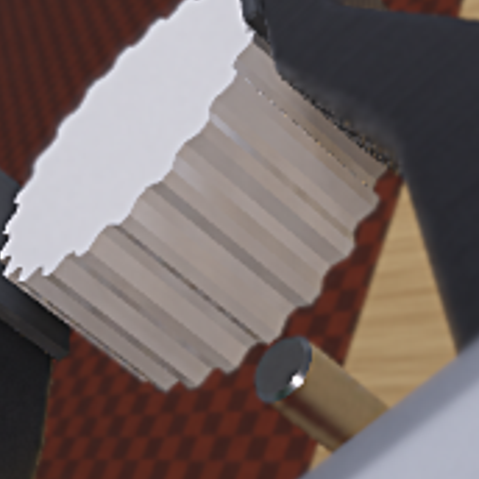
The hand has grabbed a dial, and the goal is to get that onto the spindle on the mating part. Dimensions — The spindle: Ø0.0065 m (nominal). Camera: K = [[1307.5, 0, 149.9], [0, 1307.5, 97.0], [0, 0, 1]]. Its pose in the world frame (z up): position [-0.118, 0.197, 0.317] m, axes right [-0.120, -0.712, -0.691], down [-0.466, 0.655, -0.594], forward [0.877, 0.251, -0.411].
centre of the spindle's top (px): (279, 365)
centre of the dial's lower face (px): (255, 233)
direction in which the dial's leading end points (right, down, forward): [0.73, 0.62, 0.30]
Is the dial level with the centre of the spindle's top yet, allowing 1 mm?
no
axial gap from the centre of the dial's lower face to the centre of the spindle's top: 0.008 m
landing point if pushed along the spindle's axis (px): (314, 283)
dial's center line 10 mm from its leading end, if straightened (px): (175, 167)
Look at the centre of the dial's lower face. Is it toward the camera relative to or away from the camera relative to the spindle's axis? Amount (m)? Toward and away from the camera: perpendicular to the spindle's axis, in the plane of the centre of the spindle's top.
0.003 m away
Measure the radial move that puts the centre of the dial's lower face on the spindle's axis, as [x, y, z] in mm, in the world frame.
[-5.7, 5.9, 0.0]
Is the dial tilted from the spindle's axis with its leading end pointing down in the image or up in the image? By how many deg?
0°
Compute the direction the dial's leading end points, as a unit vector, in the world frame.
[-0.12, -0.04, -0.99]
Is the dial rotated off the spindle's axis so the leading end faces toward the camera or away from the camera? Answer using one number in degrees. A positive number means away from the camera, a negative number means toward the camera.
-7
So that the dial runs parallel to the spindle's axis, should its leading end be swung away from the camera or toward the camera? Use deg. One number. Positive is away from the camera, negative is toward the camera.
7
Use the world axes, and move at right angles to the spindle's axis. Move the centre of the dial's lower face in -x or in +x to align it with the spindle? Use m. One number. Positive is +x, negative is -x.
-0.006
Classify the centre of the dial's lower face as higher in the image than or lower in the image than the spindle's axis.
higher
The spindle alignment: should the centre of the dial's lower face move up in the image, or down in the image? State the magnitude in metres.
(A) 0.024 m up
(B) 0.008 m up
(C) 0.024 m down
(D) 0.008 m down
D
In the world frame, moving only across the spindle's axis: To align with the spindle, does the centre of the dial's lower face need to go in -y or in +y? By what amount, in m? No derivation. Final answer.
0.006 m +y
